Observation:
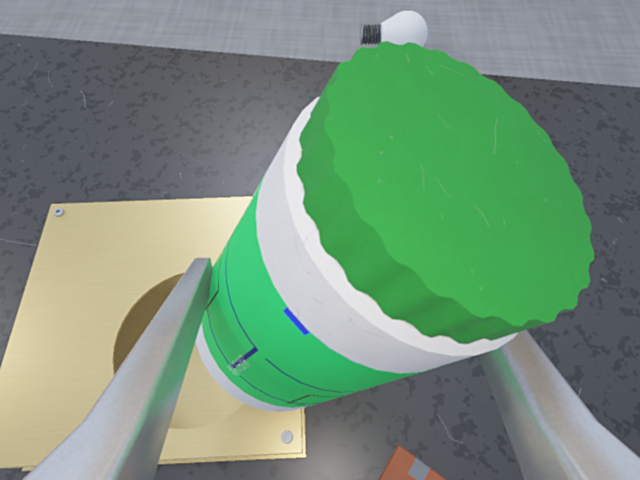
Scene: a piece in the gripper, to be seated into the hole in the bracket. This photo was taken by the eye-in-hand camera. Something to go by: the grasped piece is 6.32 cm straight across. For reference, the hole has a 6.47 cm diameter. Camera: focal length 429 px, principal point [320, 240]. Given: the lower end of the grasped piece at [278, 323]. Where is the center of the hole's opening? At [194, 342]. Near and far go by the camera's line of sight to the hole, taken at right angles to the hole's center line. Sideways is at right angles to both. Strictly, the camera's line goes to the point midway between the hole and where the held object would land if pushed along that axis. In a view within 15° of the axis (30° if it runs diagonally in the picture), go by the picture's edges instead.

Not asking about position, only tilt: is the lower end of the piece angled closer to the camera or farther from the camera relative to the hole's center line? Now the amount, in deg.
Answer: farther, 15°

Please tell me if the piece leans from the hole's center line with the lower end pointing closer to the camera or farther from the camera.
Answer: farther

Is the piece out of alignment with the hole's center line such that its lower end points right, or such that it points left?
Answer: left

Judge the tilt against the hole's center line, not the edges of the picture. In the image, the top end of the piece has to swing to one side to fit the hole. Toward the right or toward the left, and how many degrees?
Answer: Toward the left, 20°

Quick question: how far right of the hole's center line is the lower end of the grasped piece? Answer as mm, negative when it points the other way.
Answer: 30.8

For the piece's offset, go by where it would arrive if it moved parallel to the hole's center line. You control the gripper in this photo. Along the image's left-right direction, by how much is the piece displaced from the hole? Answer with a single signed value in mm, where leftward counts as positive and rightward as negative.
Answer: -30.8 mm
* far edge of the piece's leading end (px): [244, 256]
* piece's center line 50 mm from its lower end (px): [337, 274]
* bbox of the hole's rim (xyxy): [112, 270, 273, 428]
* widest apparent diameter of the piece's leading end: 157 px
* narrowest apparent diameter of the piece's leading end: 144 px
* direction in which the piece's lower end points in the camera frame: [-0.42, 0.43, 0.80]
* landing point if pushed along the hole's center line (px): [281, 334]
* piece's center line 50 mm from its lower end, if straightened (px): [262, 266]
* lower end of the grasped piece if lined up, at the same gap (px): [184, 331]
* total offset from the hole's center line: 35.1 mm
